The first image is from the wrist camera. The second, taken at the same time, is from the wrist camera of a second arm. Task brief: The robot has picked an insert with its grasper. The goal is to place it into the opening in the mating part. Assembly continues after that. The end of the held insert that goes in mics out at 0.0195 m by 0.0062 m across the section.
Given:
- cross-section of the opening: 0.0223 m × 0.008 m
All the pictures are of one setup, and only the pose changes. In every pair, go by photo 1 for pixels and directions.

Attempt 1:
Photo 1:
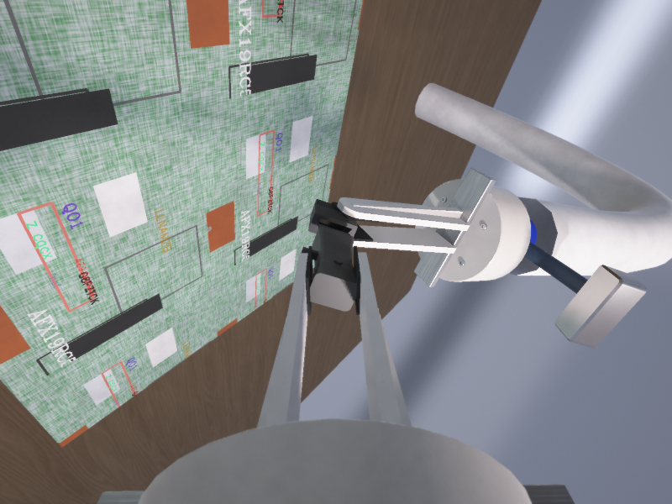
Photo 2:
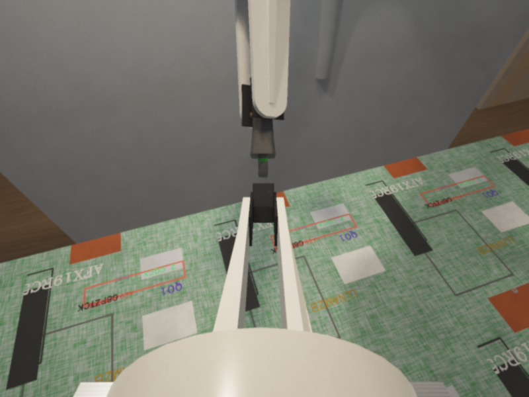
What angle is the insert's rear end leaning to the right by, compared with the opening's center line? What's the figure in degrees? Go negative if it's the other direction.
0.3
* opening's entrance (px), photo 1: (332, 228)
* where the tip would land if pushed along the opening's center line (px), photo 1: (332, 229)
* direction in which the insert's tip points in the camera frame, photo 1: [-0.01, -0.48, 0.88]

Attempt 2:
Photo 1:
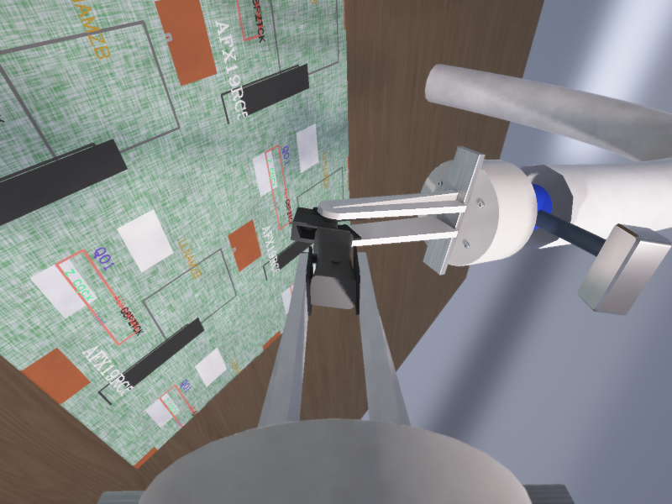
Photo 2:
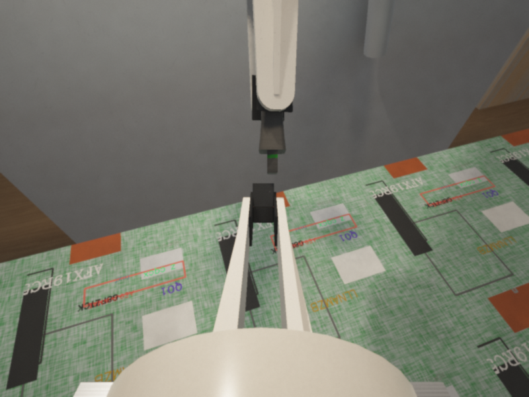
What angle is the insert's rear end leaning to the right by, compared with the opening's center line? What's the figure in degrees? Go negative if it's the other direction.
2.8
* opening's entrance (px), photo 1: (313, 234)
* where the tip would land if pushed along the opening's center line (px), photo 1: (333, 228)
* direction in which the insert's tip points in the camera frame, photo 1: [-0.01, -0.48, 0.88]
